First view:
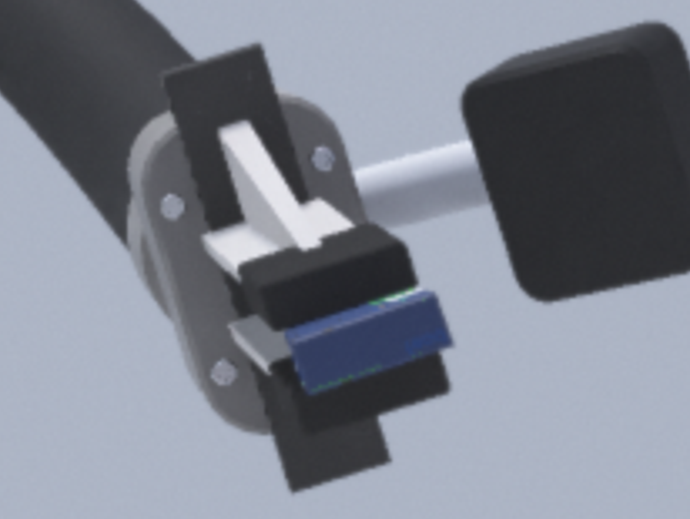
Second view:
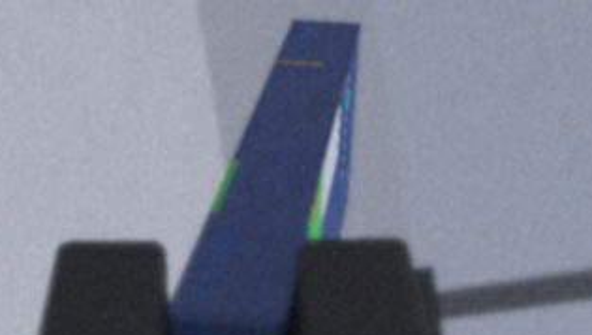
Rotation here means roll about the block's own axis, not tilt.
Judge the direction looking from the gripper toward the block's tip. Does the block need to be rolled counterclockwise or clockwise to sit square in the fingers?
Counterclockwise
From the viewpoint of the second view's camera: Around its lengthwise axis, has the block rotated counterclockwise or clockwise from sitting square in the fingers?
Clockwise
